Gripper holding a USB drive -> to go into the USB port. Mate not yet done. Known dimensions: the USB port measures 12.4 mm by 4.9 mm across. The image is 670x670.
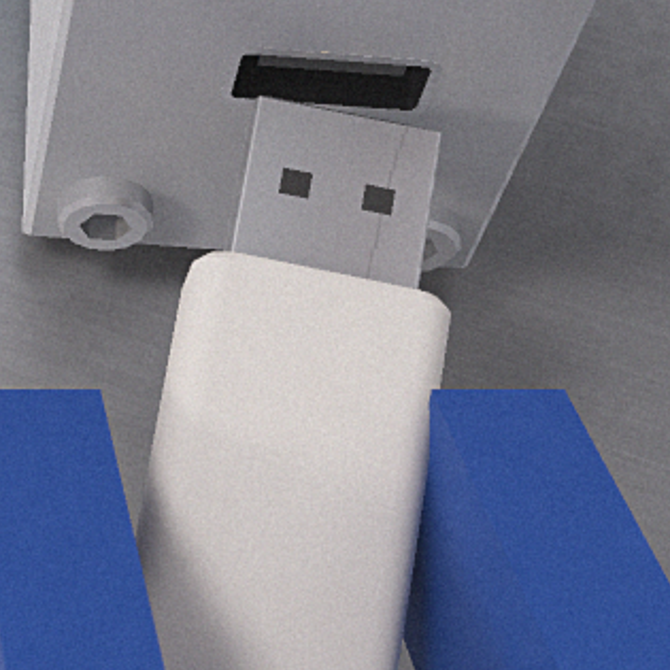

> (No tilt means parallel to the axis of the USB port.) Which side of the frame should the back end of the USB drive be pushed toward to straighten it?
Right
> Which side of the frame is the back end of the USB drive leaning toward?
Left
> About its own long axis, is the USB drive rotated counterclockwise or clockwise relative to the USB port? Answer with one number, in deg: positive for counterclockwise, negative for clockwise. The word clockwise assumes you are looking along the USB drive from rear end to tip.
0
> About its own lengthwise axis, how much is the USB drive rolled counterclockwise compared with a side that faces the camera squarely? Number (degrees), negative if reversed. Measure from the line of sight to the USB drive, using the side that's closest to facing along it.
-7
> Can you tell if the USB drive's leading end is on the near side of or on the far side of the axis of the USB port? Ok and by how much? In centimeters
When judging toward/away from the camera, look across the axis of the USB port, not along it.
0.0 cm
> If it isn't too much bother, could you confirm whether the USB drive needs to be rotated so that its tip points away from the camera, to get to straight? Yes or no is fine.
Yes
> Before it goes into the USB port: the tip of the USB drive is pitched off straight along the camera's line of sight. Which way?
Toward the lens
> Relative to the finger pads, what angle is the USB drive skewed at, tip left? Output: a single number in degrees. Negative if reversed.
-13
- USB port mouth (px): (329, 82)
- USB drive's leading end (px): (343, 125)
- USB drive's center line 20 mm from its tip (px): (294, 412)
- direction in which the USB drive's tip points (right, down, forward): [0.22, -0.92, 0.31]
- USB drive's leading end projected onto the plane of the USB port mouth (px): (341, 80)
